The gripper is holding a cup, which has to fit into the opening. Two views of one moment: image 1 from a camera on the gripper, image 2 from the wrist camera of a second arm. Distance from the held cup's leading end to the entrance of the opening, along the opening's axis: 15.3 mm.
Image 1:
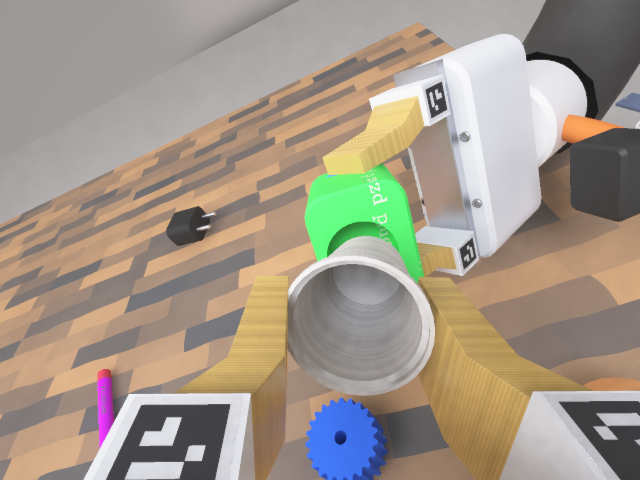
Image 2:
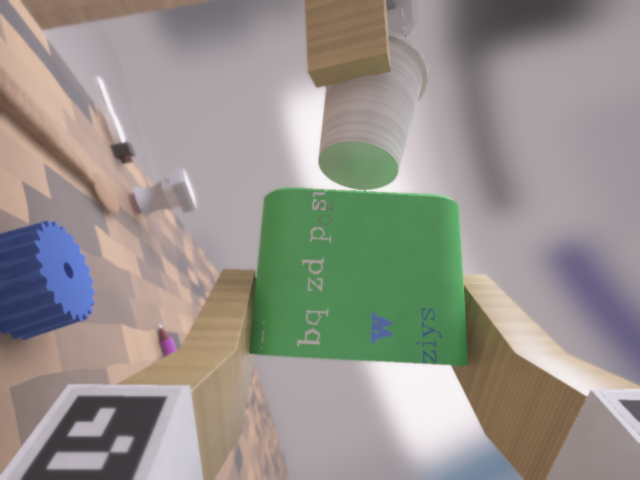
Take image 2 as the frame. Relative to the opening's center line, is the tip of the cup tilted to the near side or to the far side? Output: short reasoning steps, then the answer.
Tip at x=357, y=167
30 mm back along its center line: x=371, y=93
If it were straight, that would be at x=359, y=83
The difference has a component of 9.4 px to the far side
At about 2.05 px/mm, that's 9.4 / 2.05 = 4.6 mm
Its tail end leans asin(4.6 / 30) = 9° that way, so its tip points to the near side
Final answer: Near side
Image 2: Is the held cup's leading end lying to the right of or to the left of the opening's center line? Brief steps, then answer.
Tip at x=357, y=167, opening at x=353, y=216
Gap along the axis ≈ 15.3 mm
Pushed straight in, it lands at x=356, y=216
Its miss has a component of 3.3 px right
Scale that way ≈ 3.49 px/mm
Offset = 3.3 / 3.49 = 0.9 mm
Final answer: Right
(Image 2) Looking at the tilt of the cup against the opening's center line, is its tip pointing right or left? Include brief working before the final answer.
Tip at x=357, y=167
30 mm back along its center line: x=371, y=93
If it were straight, that would be at x=359, y=83
The difference has a component of 12.7 px right
At about 3.09 px/mm, that's 12.7 / 3.09 = 4.1 mm
Its tail end leans asin(4.1 / 30) = 8° that way, so its tip points left
Final answer: Left
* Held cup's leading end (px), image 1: x=366, y=271
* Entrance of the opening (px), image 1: x=362, y=255
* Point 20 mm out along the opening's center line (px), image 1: x=368, y=281
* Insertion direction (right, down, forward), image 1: [0.04, -0.36, 0.93]
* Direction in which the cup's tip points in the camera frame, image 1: [0.22, -0.26, 0.94]
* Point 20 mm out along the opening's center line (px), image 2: x=354, y=154
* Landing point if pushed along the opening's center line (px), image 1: x=362, y=252
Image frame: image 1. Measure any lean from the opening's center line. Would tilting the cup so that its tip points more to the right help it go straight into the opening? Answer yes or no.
no
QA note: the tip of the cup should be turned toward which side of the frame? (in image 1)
Left
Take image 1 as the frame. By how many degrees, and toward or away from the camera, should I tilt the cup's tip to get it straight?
8 degrees, toward the camera.
